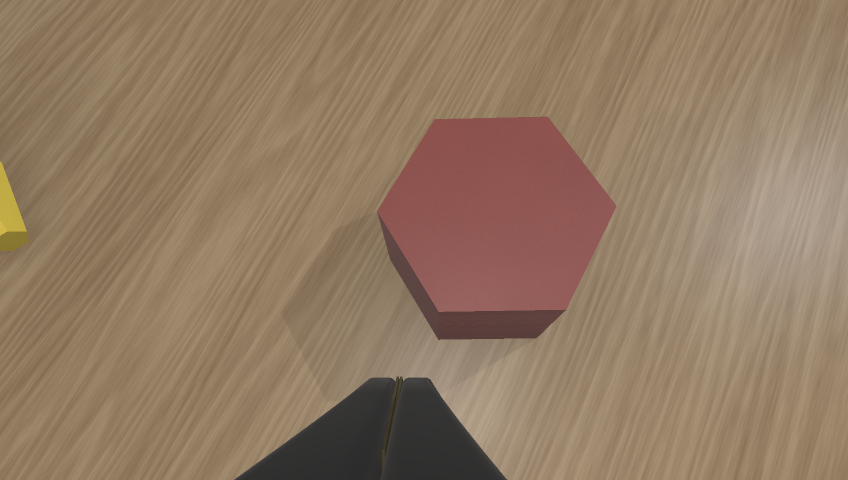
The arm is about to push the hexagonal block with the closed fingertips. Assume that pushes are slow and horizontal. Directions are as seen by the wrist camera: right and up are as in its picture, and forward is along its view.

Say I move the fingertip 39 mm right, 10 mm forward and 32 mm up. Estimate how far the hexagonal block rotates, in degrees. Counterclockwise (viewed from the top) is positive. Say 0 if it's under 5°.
21
